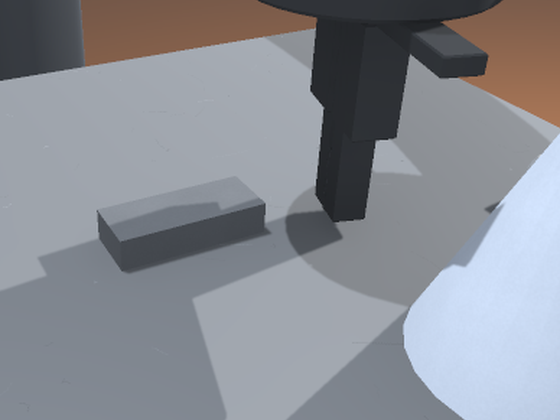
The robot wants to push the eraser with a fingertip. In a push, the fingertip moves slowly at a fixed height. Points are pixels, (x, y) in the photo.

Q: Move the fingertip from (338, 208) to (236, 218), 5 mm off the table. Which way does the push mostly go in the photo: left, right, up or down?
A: left

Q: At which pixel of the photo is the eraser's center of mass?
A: (181, 220)

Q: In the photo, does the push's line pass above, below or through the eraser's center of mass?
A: Through it

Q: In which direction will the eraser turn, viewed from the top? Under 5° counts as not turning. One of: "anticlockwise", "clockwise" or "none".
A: none
